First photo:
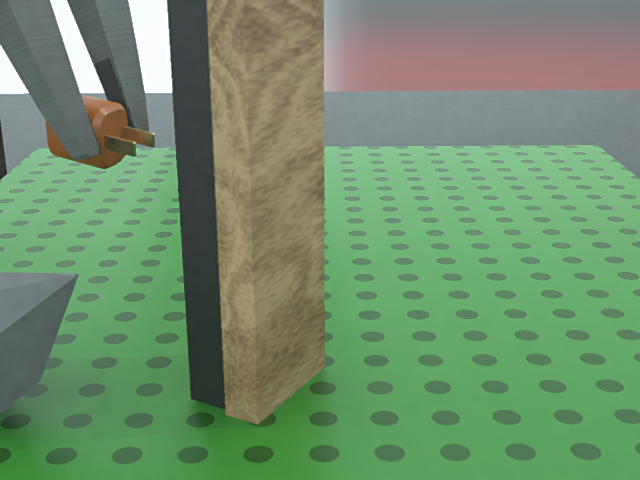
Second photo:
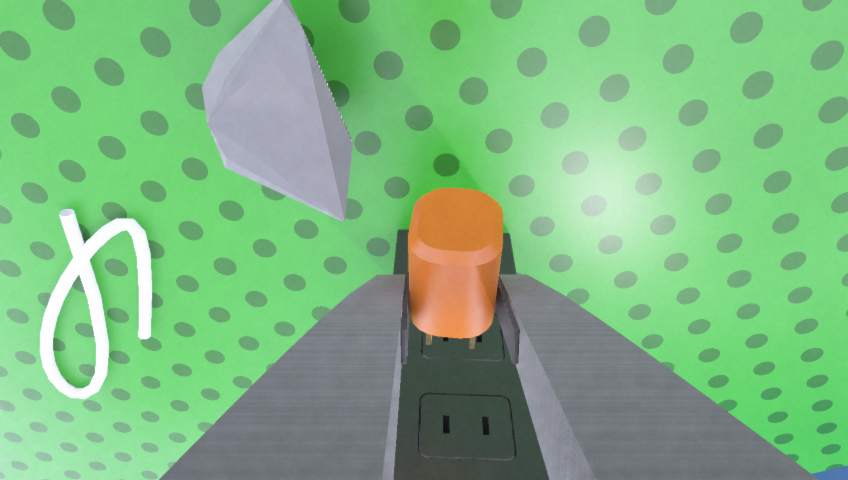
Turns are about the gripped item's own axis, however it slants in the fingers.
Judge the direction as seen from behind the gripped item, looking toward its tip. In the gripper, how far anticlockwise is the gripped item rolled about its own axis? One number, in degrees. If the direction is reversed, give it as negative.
-7

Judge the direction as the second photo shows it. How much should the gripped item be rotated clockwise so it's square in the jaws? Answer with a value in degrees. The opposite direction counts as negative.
-7
